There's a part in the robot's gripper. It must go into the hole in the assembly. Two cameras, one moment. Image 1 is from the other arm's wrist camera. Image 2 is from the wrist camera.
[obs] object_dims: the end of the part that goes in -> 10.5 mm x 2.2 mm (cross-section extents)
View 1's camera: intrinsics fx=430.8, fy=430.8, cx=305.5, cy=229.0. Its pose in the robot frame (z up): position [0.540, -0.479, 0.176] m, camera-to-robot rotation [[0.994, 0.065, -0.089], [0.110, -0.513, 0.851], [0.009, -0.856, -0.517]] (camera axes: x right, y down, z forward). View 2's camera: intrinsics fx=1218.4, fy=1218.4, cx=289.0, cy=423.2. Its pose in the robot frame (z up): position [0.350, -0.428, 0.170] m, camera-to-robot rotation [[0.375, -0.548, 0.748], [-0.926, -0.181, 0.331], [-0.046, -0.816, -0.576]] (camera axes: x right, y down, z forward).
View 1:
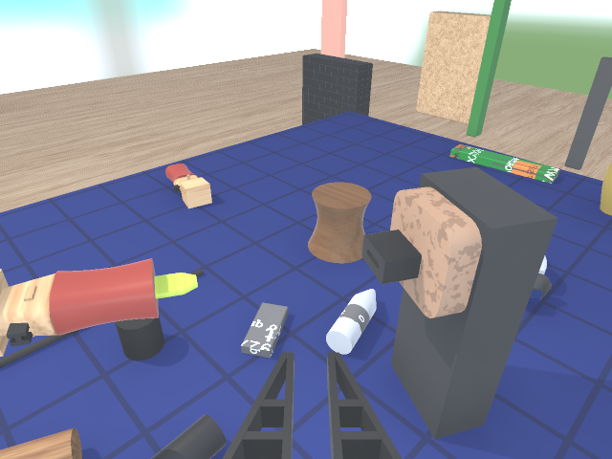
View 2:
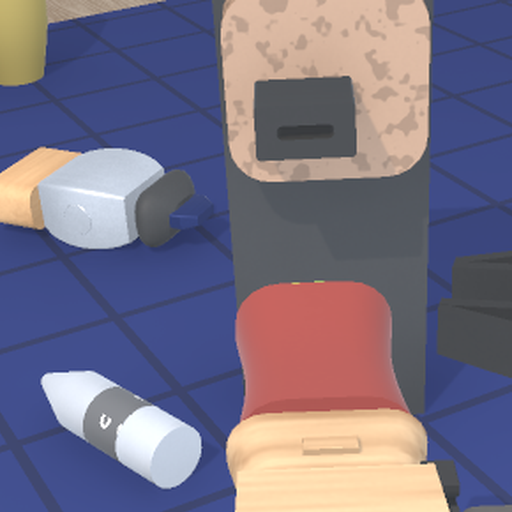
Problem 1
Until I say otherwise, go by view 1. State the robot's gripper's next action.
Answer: Tilt the part's back end 2° away from the camera, pivoting on its tip. Shift the part 2.4 mm down in the image and 0.9 mm away from the camera. Then guide it straight in.
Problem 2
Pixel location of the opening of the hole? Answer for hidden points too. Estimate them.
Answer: [372, 258]
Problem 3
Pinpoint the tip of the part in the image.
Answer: [196, 280]
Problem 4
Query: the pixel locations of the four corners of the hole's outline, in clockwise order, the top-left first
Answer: [367, 247], [379, 264], [378, 270], [366, 253]
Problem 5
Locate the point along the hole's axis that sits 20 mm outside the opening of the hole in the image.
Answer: [321, 267]
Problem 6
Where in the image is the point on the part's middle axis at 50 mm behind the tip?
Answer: [27, 307]
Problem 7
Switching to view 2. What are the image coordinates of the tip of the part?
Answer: [308, 285]
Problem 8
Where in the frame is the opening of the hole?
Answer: [305, 132]
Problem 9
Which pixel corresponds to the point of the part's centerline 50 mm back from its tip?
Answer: [331, 495]
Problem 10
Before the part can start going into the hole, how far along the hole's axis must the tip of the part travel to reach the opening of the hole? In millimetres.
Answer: 63.8 mm
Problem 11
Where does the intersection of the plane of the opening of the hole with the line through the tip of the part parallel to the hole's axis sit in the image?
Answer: [301, 119]
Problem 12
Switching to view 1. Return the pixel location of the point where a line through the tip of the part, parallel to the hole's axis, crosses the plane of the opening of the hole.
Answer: [372, 252]
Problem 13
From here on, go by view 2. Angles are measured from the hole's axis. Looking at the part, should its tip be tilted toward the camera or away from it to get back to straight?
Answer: toward
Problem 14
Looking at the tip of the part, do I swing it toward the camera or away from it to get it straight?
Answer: Toward
